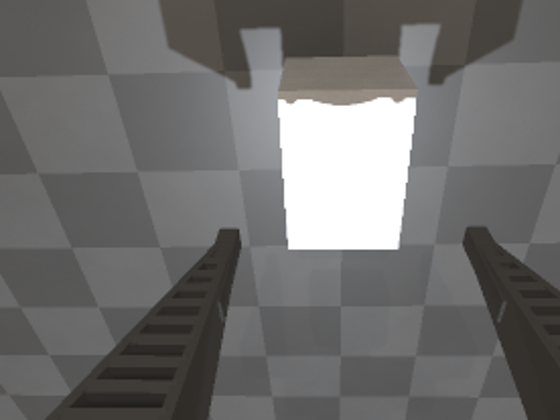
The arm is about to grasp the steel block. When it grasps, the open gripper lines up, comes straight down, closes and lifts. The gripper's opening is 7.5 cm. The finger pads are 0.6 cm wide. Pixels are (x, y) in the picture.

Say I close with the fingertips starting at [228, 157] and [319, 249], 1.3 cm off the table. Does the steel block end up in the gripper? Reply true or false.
false
